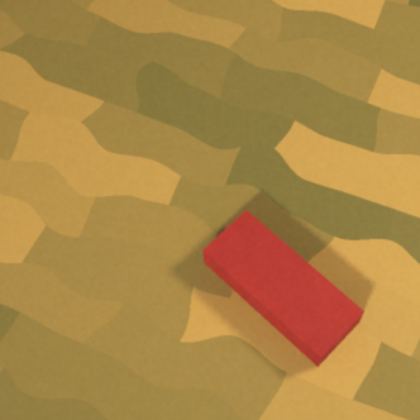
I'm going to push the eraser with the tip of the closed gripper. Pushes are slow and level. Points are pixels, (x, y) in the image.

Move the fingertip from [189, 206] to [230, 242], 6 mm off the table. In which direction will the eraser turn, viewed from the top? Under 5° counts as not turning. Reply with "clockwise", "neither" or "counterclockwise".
neither
